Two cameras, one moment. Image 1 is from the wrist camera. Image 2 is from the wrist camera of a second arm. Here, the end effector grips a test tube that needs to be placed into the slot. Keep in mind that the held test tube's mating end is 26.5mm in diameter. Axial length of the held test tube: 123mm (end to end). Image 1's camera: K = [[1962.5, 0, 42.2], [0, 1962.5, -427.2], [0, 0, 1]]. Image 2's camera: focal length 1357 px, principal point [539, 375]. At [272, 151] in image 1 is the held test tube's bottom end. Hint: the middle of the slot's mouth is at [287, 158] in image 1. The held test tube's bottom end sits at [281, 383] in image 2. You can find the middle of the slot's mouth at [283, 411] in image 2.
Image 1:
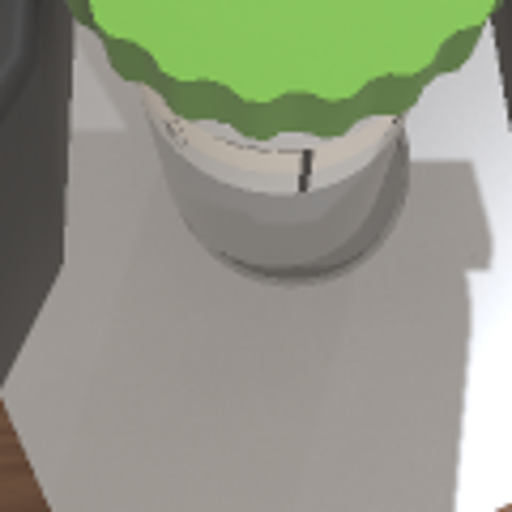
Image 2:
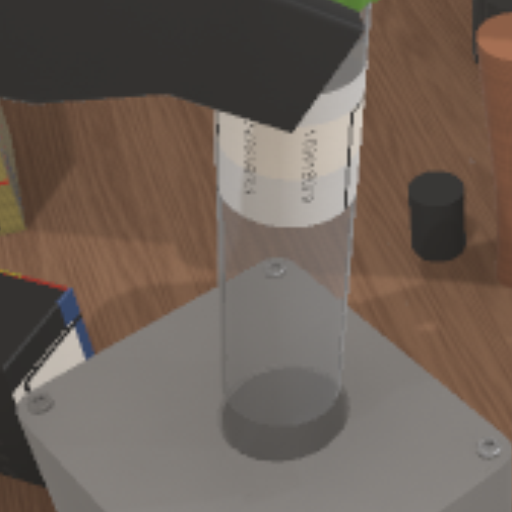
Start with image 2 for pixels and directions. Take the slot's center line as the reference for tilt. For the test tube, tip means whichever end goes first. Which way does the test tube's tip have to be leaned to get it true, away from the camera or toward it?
Toward

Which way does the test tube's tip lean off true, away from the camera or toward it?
Away

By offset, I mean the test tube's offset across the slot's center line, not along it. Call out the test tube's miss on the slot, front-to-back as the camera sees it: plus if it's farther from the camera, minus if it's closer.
+1.4 mm

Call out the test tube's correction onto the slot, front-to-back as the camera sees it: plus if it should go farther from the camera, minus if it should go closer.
-1.4 mm
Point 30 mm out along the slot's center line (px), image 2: [266, 319]
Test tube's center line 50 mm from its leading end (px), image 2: [285, 221]
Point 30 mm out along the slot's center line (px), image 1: [273, 151]
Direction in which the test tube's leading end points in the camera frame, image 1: [0.10, 0.43, 0.90]

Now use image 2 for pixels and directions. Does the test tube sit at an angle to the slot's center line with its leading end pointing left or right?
Left

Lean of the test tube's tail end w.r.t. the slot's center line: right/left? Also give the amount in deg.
Right, 8°
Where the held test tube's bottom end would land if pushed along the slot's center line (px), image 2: [285, 406]
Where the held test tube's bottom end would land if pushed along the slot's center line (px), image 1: [275, 153]
